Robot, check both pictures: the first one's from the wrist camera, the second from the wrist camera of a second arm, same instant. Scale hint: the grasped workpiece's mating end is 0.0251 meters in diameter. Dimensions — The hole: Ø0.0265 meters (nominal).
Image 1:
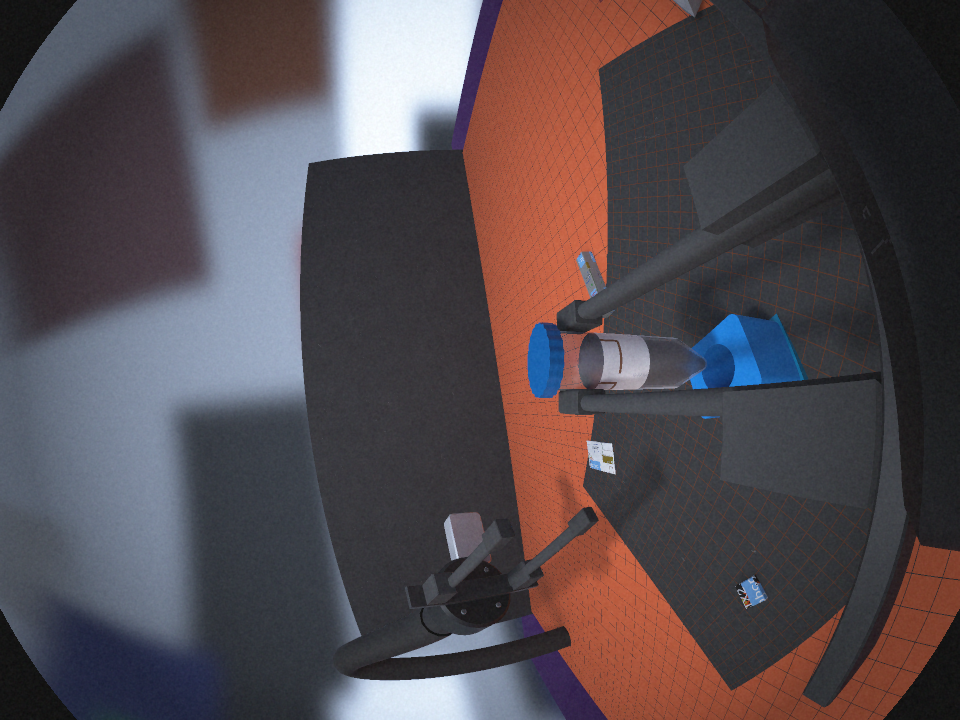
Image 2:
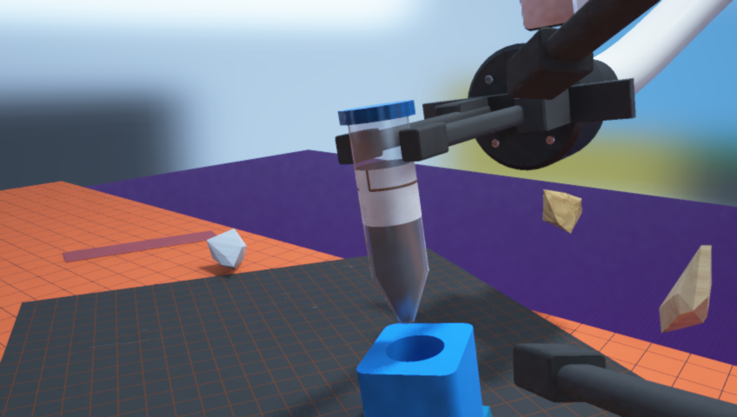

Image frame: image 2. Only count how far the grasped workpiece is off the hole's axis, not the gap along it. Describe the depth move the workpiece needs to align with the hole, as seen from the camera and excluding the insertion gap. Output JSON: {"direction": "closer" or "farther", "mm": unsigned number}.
{"direction": "closer", "mm": 1.5}
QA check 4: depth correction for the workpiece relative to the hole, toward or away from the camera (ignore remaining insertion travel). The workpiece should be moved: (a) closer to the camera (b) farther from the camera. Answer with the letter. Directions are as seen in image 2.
a
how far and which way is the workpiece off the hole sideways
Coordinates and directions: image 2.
1.7 mm left
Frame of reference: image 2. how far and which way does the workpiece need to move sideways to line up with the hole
1.7 mm right
